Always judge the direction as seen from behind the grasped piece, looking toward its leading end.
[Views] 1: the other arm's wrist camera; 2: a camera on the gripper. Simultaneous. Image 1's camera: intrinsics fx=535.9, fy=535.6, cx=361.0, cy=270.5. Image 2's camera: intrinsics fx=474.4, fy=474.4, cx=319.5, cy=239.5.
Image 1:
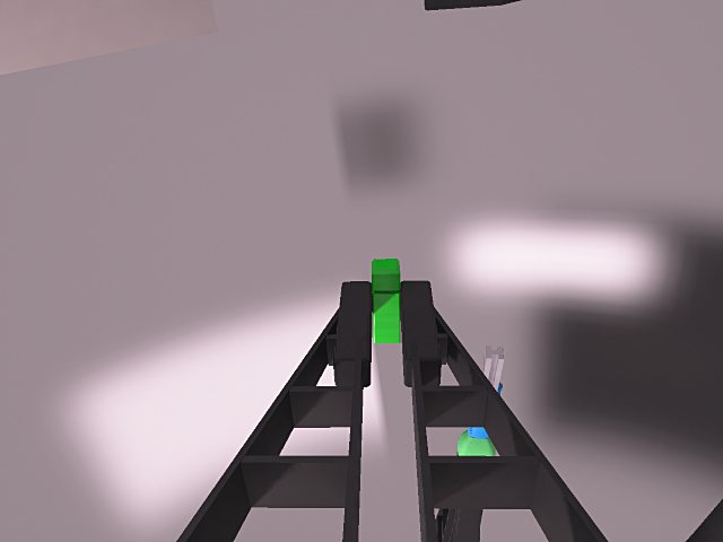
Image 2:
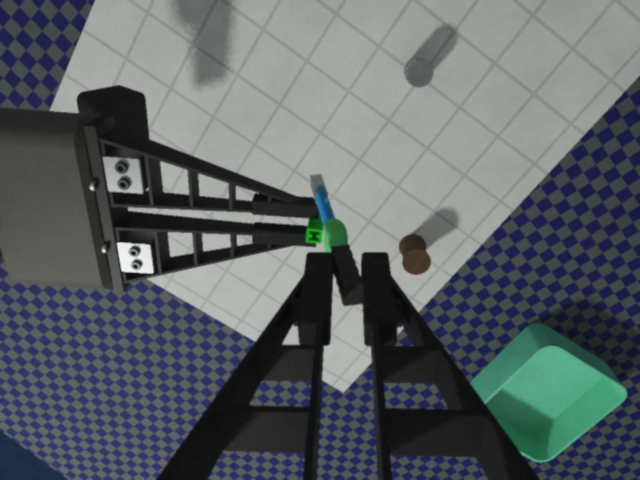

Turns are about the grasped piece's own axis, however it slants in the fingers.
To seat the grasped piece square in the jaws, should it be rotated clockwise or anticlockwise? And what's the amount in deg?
0°
